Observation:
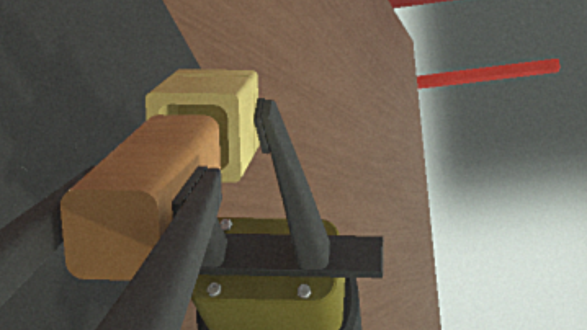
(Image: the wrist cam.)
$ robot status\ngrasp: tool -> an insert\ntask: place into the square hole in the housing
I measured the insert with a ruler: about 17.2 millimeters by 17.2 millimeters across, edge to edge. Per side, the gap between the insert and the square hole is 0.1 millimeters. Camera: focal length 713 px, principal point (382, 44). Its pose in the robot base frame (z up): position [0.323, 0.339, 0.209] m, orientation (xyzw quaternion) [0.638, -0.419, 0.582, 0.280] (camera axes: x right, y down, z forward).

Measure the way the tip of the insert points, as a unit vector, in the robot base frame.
[0.67, -0.73, -0.11]

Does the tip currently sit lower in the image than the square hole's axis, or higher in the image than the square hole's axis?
higher

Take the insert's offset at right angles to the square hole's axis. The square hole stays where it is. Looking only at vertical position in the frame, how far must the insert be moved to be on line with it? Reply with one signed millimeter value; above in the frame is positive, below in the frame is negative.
-0.8 mm

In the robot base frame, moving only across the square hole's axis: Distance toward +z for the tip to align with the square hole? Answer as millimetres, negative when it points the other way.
-0.7

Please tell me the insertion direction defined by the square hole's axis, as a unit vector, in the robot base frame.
[0.67, -0.73, -0.11]

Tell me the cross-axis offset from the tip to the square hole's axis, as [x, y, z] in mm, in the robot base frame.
[-0.5, -0.4, -0.7]

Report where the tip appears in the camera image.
(183, 150)

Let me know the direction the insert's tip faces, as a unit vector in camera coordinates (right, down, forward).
[0.02, -0.21, 0.98]

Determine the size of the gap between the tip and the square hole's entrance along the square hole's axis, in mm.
10.8 mm

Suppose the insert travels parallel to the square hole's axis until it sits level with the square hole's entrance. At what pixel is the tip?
(196, 134)
